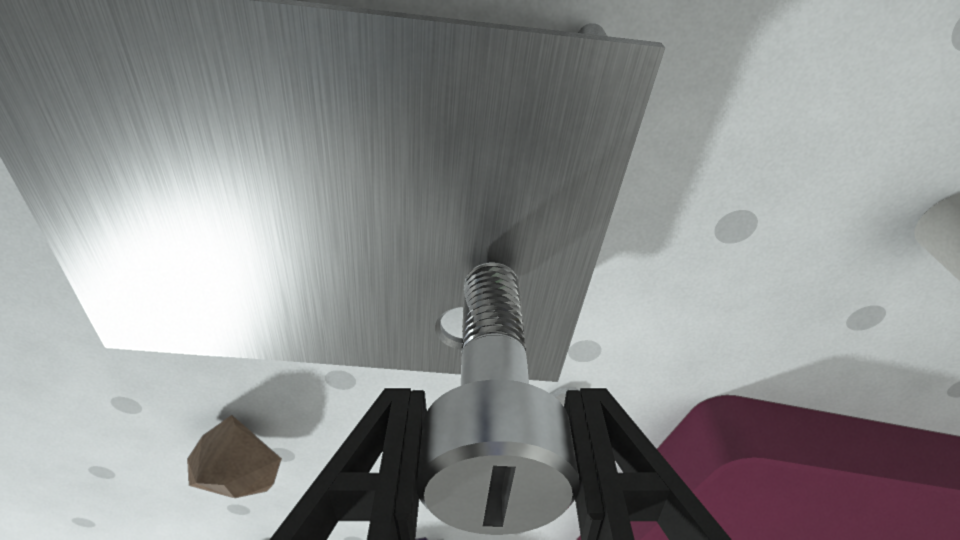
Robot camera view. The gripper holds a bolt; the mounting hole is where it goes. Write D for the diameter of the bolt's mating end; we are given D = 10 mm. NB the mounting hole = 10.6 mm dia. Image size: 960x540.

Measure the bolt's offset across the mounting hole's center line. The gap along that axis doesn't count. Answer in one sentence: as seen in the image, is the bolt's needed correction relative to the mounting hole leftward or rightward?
Its needed correction is leftward.
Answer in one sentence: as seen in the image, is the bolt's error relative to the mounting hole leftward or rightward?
Its error is rightward.
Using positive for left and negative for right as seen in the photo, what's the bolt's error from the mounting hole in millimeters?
-4.6 mm
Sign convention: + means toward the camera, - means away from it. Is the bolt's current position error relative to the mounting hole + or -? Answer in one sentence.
The error is +.
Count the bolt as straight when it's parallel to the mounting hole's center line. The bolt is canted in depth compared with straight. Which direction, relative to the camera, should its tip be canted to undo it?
Toward the camera
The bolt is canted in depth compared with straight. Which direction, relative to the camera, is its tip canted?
Away from the camera
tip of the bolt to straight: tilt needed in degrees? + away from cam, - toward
-3.4°
